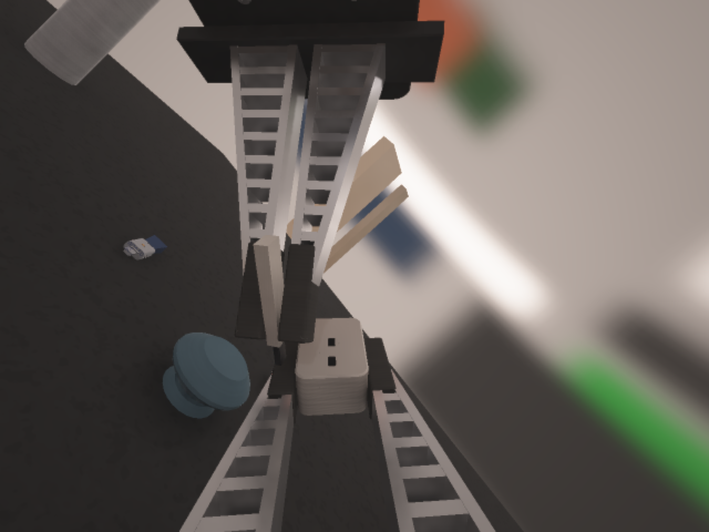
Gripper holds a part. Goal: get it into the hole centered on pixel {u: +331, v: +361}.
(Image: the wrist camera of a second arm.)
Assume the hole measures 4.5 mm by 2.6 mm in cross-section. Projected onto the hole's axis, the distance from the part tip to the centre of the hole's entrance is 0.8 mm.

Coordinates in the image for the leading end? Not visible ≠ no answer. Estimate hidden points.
x=280, y=360

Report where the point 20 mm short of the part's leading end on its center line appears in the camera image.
x=274, y=308

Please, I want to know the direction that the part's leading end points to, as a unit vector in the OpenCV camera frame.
[-0.01, 0.89, 0.46]

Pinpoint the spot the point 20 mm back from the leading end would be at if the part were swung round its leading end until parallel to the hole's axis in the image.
x=275, y=306

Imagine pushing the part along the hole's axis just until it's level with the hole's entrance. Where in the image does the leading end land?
x=280, y=362

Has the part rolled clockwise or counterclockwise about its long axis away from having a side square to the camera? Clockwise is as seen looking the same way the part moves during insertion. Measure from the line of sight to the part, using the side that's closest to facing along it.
clockwise

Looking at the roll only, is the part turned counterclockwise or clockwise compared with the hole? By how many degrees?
Hard to tell from this view: probably between 27° clockwise and 2° counterclockwise. I'd look again from closer, or from another side.

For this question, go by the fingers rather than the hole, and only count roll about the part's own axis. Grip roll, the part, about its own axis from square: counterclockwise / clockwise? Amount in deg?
Hard to tell from this view: probably between 21° clockwise and 8° counterclockwise. A closer look or another angle would help.

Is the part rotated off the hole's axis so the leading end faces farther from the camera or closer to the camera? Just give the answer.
farther

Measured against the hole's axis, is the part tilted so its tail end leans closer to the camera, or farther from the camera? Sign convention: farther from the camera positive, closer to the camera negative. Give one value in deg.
-3

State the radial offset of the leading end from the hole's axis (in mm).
16.1
